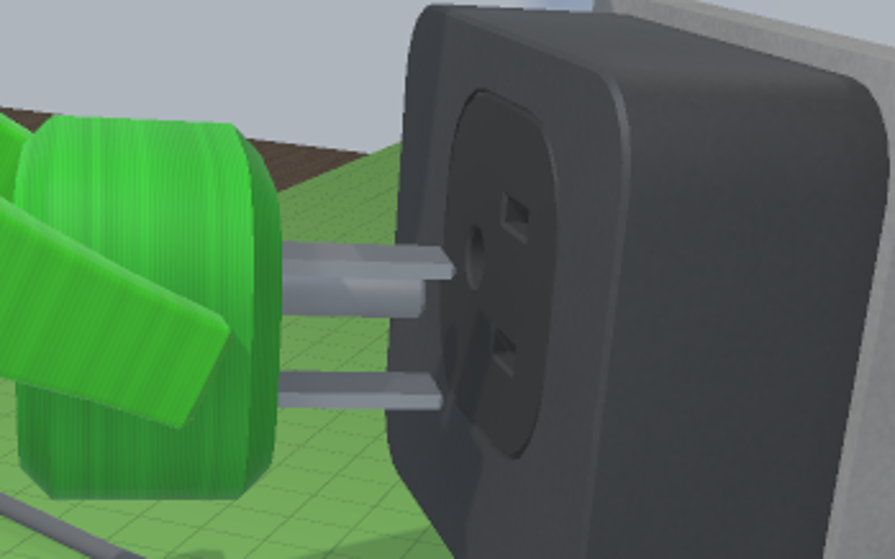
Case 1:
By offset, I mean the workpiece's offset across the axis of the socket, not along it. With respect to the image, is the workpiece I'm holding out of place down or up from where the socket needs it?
down

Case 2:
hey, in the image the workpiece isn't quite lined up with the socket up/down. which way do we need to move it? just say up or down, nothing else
up

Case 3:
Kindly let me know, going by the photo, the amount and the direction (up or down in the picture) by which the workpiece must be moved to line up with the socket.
Up, 3.9 mm

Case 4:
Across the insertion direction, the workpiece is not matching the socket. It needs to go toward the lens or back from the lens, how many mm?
Toward the lens, 3.4 mm.

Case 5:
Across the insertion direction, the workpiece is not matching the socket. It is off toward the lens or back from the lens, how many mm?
Back from the lens, 3.4 mm.

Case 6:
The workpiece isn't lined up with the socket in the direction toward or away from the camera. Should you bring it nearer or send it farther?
Nearer

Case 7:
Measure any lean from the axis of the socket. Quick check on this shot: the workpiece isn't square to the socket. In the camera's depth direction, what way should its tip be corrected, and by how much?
Away from the camera, 4°

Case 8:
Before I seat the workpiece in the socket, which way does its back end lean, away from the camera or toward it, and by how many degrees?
Away from the camera, by 4 degrees.
